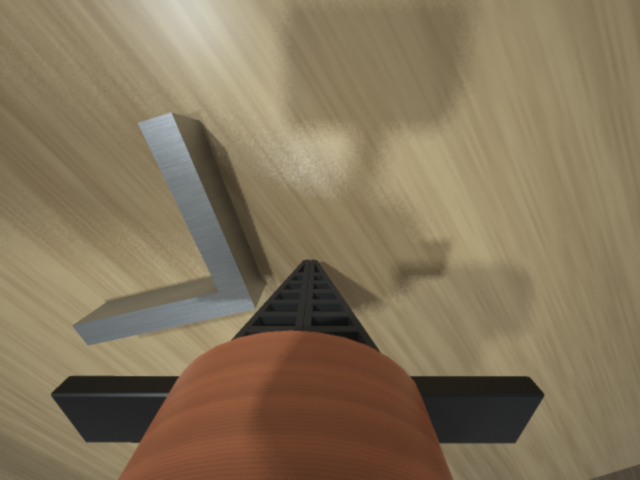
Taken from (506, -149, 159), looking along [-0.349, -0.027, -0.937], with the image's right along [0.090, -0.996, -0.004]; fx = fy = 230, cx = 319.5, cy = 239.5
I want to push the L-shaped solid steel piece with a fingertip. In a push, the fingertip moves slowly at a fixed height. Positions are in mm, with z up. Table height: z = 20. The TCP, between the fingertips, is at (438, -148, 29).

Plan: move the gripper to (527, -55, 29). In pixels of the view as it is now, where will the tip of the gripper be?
(133, 89)

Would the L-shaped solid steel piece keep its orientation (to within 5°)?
No.

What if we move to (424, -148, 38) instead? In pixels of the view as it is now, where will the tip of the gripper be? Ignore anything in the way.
(308, 295)
